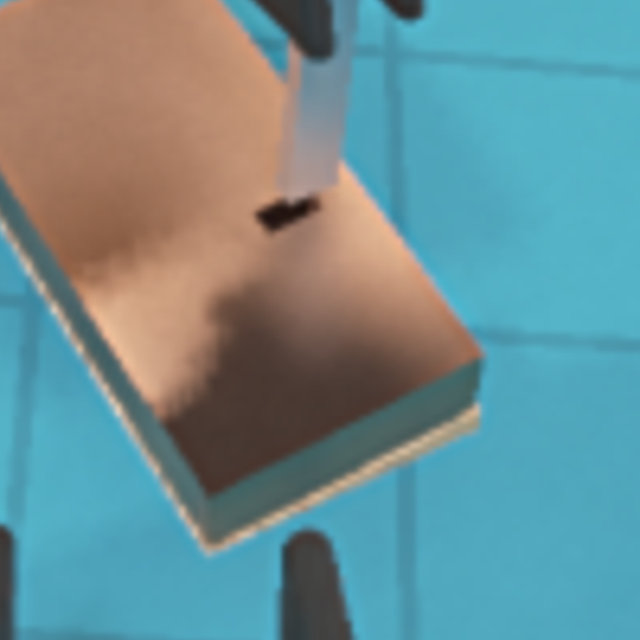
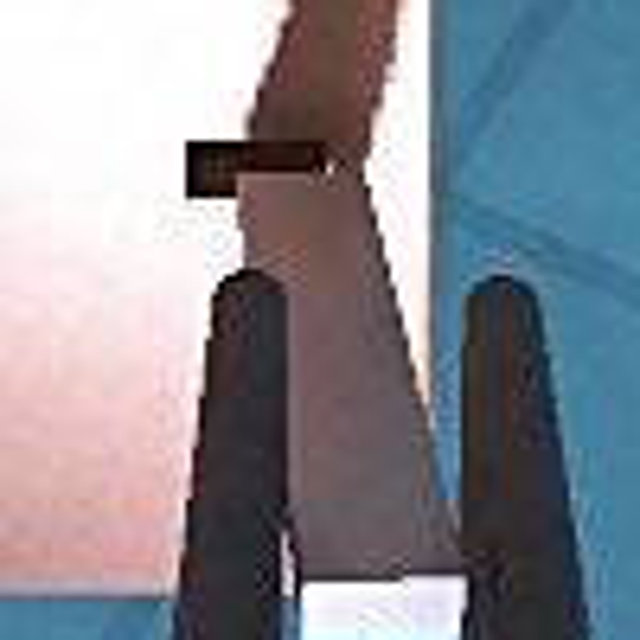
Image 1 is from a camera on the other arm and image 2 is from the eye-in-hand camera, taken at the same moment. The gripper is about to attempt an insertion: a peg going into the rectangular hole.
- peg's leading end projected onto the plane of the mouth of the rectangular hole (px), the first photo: (306, 200)
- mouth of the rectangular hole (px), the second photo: (254, 169)
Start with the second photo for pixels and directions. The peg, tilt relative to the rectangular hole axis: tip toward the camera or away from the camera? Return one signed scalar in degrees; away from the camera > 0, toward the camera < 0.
5
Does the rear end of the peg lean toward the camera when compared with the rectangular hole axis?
yes
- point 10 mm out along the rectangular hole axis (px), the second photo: (249, 268)
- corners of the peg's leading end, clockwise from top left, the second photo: (237, 174), (366, 170), (366, 219), (237, 223)
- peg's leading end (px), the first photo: (306, 186)
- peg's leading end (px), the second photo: (301, 196)
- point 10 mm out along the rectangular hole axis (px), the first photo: (289, 163)
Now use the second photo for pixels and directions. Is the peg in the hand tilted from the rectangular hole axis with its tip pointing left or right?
left
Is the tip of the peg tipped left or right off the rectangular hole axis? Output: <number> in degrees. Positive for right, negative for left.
-6
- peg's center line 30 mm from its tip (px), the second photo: (361, 492)
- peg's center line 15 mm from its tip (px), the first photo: (316, 101)
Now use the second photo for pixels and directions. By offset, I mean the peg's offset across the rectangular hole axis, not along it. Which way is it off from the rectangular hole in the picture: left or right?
Right
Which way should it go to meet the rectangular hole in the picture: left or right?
Left
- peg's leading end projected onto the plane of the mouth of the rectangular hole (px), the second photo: (302, 167)
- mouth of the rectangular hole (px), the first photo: (288, 210)
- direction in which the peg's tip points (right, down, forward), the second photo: [-0.05, -0.31, 0.95]
